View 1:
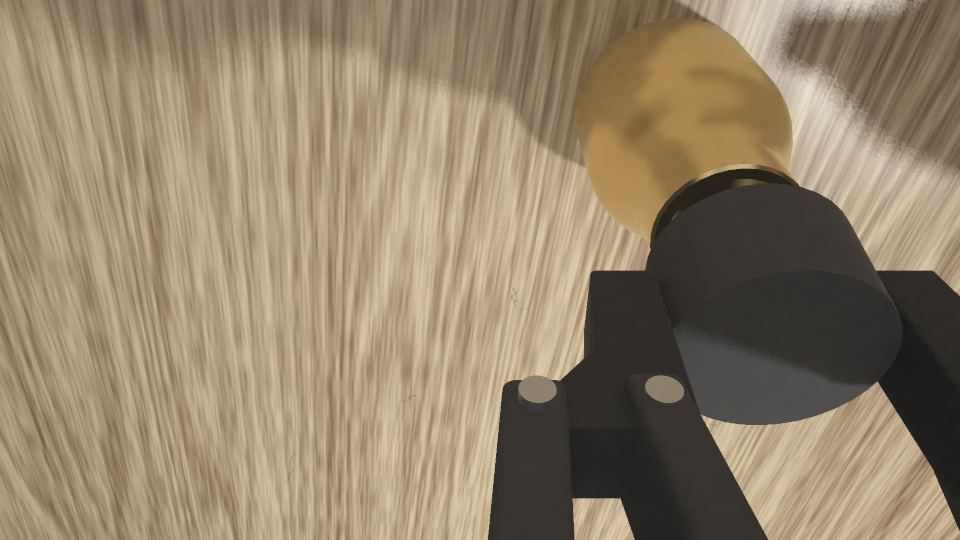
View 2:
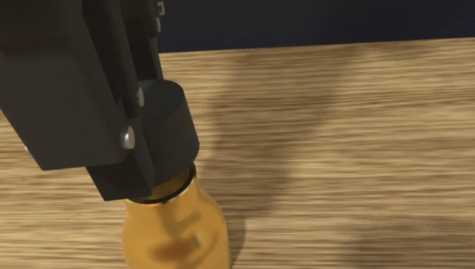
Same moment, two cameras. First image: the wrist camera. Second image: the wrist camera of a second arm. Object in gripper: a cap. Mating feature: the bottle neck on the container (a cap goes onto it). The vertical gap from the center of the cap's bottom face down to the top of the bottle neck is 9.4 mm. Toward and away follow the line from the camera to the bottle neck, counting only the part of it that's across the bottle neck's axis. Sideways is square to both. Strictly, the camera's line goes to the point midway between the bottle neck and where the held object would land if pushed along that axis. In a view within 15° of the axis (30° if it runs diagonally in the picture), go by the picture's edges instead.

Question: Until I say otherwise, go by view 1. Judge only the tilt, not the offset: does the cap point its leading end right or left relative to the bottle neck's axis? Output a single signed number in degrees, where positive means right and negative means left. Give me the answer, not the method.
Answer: 5
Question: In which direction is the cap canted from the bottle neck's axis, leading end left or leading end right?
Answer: right
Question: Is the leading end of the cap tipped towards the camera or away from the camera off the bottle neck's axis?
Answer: towards
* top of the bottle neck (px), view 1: (730, 235)
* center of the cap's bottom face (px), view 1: (746, 265)
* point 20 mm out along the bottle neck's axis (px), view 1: (766, 307)
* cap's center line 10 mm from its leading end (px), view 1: (761, 307)
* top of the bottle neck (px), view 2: (157, 175)
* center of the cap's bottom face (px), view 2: (152, 155)
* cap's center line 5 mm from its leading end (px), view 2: (147, 143)
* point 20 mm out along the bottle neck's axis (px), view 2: (143, 130)
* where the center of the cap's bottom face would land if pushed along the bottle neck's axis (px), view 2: (158, 175)
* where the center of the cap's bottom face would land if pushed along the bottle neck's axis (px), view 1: (730, 233)
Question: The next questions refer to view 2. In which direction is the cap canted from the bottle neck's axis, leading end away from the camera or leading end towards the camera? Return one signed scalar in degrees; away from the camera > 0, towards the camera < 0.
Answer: -4
